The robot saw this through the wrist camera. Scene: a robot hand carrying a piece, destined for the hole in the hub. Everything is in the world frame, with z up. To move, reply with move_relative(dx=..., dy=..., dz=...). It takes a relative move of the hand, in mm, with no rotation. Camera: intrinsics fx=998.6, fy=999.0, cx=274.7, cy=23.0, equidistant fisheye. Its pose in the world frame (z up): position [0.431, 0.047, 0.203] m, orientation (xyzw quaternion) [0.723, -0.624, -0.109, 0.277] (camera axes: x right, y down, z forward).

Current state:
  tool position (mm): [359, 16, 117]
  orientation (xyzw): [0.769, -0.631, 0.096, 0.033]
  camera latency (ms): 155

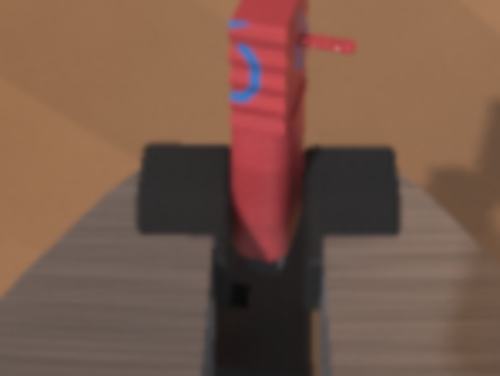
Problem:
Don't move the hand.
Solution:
move_relative(dx=0, dy=0, dz=0)

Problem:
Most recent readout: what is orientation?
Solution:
[0.769, -0.631, 0.096, 0.033]

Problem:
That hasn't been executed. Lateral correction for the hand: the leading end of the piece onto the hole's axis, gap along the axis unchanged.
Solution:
move_relative(dx=0, dy=3, dz=0)
